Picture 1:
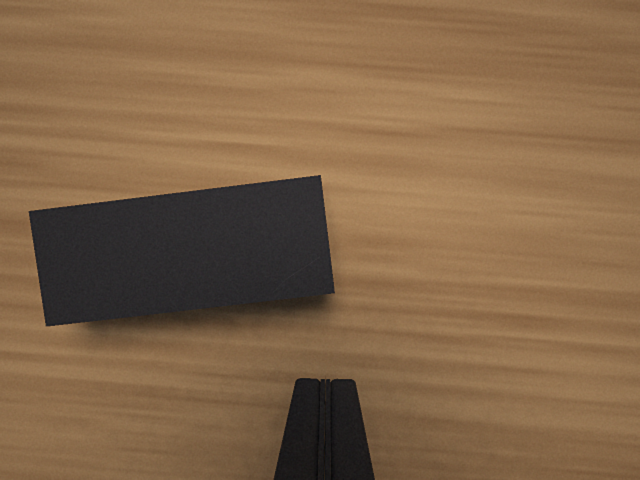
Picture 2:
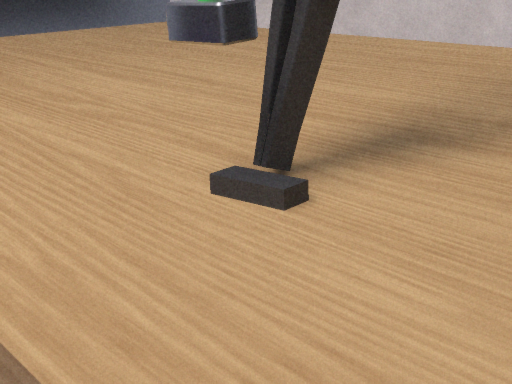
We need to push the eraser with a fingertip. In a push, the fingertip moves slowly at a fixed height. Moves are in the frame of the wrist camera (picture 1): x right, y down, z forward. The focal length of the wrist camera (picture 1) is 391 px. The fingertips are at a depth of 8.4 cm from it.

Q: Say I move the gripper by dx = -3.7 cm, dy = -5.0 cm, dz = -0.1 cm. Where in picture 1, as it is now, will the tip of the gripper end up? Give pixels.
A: (150, 187)

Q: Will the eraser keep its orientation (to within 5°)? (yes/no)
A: no
